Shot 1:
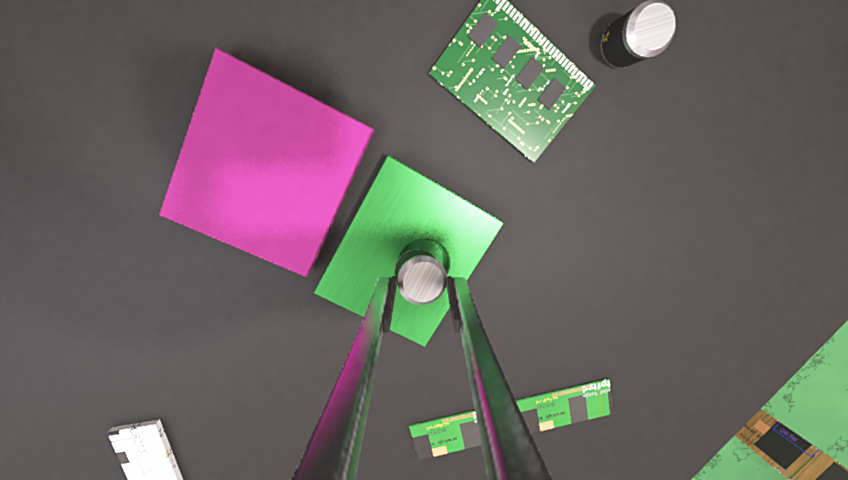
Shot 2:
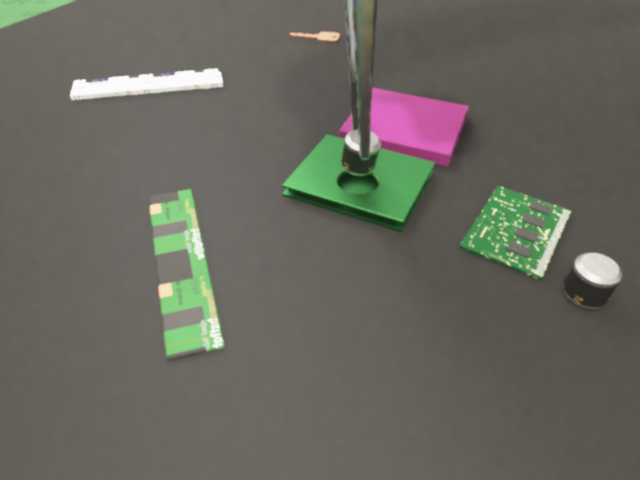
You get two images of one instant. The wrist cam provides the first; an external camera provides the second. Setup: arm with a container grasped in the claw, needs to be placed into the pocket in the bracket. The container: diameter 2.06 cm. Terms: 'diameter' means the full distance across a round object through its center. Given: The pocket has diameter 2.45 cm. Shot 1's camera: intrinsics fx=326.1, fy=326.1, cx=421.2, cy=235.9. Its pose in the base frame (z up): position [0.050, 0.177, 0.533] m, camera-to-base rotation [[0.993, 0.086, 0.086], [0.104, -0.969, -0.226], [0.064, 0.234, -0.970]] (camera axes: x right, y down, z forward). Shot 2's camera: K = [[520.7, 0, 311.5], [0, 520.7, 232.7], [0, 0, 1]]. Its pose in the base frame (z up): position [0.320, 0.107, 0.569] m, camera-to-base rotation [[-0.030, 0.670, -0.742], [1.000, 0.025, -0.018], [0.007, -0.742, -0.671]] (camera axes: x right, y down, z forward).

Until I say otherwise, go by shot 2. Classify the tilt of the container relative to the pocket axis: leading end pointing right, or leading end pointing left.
left
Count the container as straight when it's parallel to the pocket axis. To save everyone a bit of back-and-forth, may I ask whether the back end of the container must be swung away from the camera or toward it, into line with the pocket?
Away
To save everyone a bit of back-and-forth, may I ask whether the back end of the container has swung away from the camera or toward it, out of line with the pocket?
Toward
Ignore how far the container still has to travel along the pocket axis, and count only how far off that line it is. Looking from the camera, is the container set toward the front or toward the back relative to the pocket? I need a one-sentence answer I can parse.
It is set toward the back.
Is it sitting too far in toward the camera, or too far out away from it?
Too far out away from it
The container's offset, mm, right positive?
-1.1 mm
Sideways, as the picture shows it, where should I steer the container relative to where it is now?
Further right
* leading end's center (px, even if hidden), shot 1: (416, 270)
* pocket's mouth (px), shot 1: (424, 264)
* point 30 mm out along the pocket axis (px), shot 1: (429, 287)
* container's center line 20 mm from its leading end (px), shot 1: (423, 281)
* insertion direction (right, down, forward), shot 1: [-0.06, -0.23, 0.97]
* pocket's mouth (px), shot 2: (357, 180)
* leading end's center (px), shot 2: (357, 166)
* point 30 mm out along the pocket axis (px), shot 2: (361, 137)
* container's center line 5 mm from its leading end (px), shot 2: (358, 160)
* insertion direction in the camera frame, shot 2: [-0.01, 0.74, 0.67]
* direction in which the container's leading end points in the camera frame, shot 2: [-0.12, 0.67, 0.73]
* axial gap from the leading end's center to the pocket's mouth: 7.4 mm
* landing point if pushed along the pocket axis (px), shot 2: (356, 176)
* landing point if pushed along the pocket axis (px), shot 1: (415, 265)
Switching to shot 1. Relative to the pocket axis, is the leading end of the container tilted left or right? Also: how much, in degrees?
left, 6°
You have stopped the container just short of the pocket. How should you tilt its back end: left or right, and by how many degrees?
Left, 6°
